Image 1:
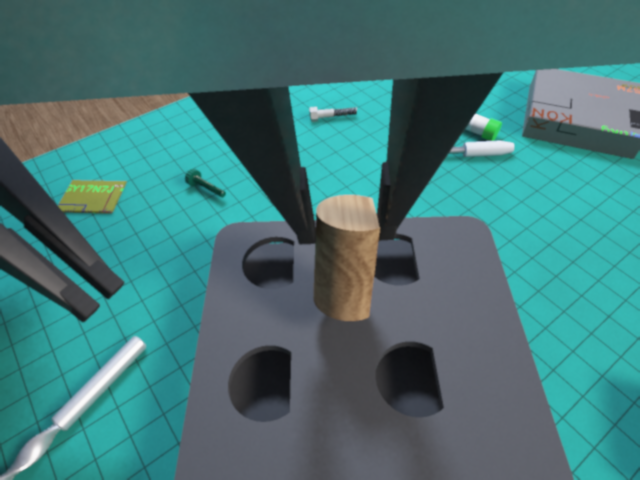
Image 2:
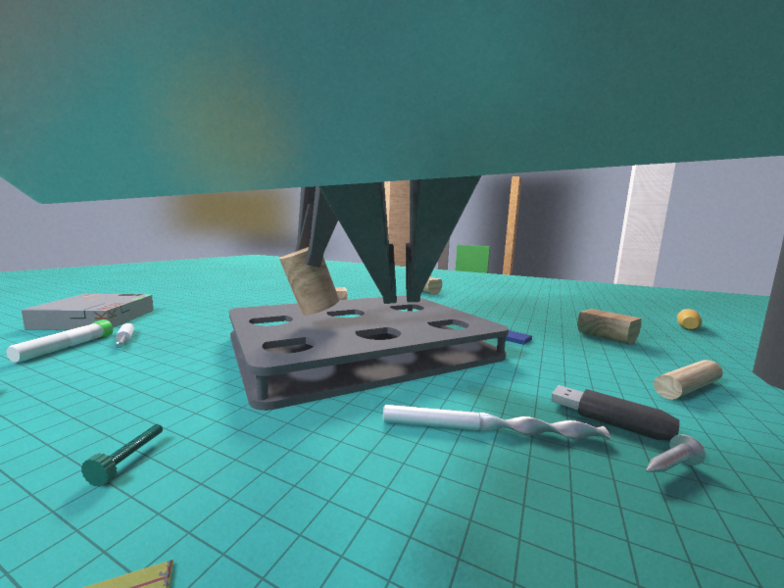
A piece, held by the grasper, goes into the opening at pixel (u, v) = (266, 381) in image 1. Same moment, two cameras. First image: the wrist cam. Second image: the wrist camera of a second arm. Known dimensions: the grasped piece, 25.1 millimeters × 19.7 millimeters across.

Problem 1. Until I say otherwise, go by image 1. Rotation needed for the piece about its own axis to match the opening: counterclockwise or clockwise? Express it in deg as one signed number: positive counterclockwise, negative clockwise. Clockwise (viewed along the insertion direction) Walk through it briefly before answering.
Across its bottom, its midline runs from (320, 297) to (373, 298)
Matched to the opening, that would run from (320, 297) to (373, 298)
So it's rolled about 0°
=> 0
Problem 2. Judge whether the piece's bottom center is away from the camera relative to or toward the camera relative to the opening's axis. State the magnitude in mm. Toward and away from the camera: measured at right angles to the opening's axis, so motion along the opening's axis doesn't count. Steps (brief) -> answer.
Image 1: bottom at (346, 298), opening at (266, 381)
Image 2: bottom at (320, 306), opening at (378, 332)
Let g be the gap along the axis, d the offset away from image 1's camera, and s the offset to the right in image 1
s ≈ 31.9 mm
In image 1 it looks 18.1 mm out along the axis: 0.38 g + 0.9 d - 0.23 s = 18.1
In image 2 it looks 15.7 mm out along the axis: 0.96 g - 0.16 d + 0.25 s = 15.7
Solving: g = 11.9 mm, d = 23.2 mm
=> 23.2 mm away
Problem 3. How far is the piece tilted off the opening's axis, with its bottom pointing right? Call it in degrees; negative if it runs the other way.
-5
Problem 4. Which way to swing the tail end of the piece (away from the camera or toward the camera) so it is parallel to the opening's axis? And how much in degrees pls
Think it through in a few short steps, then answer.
Bottom at (346, 298)
30 mm back along its center line: (352, 228)
If it were straight, that would be at (348, 249)
The difference has a component of 23.7 px away from the camera
At about 2.4 px/mm, that's 23.7 / 2.4 = 9.9 mm
Its tail end leans asin(9.9 / 30) = 19° that way, so its bottom points toward the camera
=> 19 deg toward
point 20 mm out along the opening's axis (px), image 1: (259, 357)
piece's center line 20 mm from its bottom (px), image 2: (309, 276)
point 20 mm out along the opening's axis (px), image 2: (379, 299)
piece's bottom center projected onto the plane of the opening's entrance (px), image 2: (320, 324)
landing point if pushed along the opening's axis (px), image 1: (346, 314)
